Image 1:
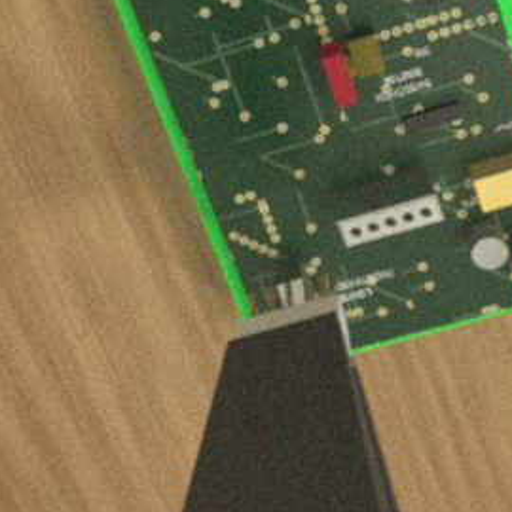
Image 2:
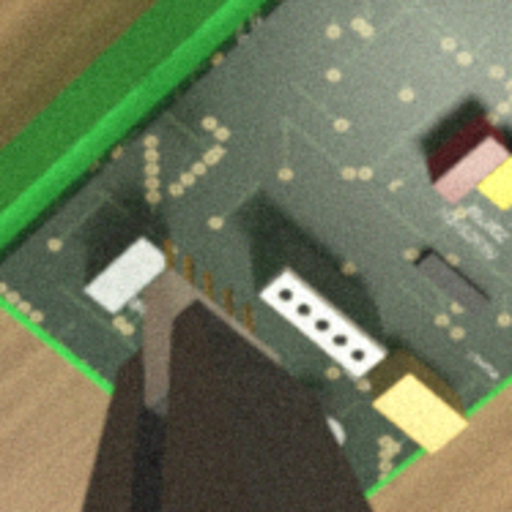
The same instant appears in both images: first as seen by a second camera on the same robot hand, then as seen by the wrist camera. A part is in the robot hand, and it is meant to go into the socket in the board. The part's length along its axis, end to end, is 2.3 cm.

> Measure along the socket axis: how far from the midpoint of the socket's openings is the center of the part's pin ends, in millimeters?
6.9 mm
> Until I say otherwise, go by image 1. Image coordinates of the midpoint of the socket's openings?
(390, 222)
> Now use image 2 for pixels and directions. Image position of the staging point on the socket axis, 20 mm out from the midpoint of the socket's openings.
(347, 463)
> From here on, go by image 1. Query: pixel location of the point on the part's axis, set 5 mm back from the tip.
(290, 306)
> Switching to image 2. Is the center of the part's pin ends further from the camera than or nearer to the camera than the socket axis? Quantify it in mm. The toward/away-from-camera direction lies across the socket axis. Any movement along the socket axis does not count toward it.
nearer, 11.7 mm
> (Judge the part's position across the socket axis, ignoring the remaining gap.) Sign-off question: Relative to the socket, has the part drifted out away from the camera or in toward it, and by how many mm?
In toward the camera, 11.7 mm
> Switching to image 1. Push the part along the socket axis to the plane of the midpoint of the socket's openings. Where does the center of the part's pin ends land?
(286, 256)
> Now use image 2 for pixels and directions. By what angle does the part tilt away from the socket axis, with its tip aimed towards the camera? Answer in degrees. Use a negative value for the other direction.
0.0
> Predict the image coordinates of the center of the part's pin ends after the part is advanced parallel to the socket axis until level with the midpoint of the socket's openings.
(204, 235)
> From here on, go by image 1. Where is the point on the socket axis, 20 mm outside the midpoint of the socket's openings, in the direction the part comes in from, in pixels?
(411, 309)
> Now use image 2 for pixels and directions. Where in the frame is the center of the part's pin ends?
(208, 275)
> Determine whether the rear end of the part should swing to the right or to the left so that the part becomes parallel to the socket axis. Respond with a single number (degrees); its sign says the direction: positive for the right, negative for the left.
0.0
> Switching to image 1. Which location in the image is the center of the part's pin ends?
(288, 284)
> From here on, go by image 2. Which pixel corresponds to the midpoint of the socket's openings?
(322, 325)
